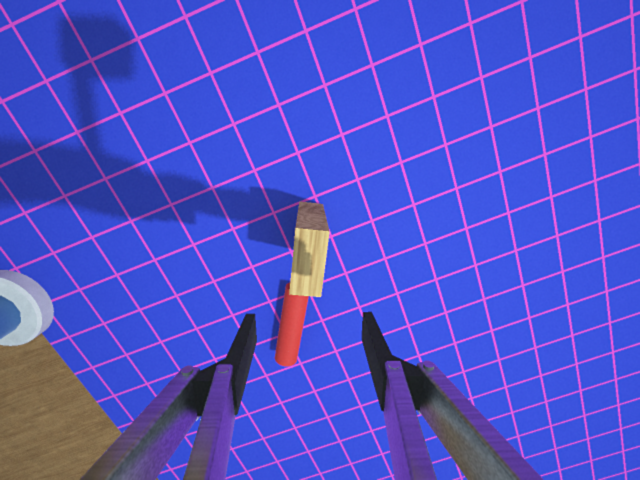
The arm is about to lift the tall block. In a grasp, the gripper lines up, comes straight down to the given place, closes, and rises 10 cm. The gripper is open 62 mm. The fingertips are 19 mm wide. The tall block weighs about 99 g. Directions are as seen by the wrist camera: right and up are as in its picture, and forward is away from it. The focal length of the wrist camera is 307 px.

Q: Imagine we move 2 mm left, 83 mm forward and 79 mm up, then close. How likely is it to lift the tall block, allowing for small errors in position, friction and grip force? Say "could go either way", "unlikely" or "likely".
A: unlikely

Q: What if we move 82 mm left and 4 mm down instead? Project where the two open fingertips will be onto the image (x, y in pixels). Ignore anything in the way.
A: [115, 335] and [222, 333]

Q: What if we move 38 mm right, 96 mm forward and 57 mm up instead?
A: [320, 233] and [389, 233]

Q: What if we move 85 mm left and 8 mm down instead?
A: [110, 341] and [218, 339]

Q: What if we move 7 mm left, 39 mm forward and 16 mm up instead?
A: [257, 290] and [344, 288]

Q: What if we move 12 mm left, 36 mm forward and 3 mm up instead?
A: [250, 309] and [338, 307]

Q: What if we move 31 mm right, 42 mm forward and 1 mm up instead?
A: [311, 310] and [396, 308]

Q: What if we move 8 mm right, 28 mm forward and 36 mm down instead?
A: [276, 369] and [368, 367]
